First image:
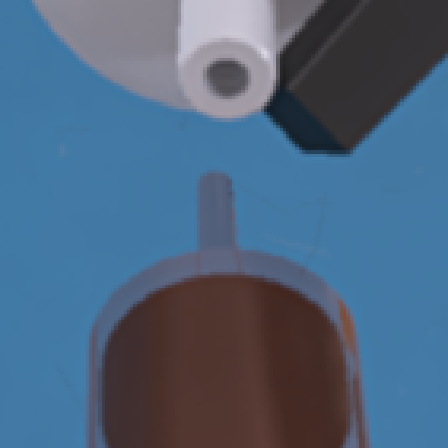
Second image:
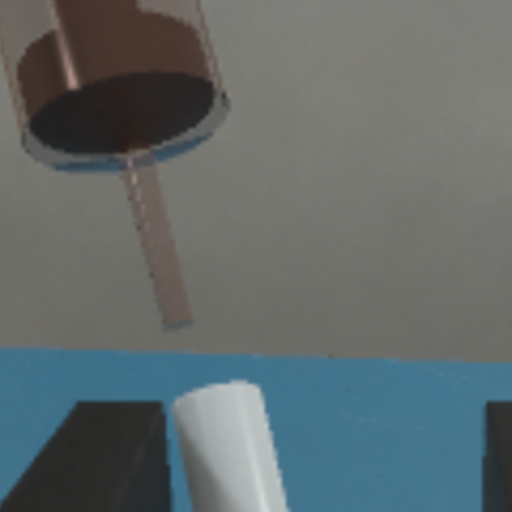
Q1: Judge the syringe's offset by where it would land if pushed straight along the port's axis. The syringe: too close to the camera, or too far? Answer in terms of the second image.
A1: Too far
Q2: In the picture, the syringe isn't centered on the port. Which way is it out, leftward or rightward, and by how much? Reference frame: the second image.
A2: Leftward, 2.1 mm
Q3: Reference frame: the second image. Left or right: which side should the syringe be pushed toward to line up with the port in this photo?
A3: right
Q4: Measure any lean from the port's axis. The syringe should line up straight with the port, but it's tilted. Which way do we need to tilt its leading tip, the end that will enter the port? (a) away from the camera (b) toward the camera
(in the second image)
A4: b
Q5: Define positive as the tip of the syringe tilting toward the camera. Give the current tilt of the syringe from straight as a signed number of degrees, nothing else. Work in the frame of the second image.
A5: -1.9
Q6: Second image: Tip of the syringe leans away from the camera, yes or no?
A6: Yes
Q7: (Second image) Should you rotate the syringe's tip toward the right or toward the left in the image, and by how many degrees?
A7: Toward the left, 2.3°
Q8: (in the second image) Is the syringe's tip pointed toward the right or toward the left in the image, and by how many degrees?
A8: Toward the right, 2.3°
